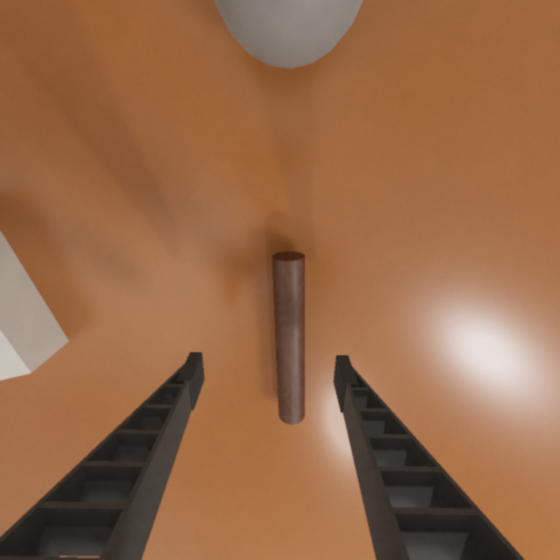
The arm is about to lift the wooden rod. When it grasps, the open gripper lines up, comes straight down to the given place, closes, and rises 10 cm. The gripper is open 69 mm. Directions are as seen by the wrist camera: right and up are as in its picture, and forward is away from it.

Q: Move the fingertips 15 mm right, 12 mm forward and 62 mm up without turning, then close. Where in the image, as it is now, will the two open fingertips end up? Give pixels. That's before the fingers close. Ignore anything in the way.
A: [235, 251] and [357, 253]

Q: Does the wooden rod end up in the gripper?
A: Yes.

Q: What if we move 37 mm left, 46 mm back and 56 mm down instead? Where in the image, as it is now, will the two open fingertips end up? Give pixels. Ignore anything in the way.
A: [73, 552] and [258, 555]

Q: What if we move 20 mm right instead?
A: [241, 366] and [372, 368]

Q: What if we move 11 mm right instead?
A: [224, 366] and [355, 368]

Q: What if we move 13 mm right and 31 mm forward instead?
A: [236, 351] and [345, 354]
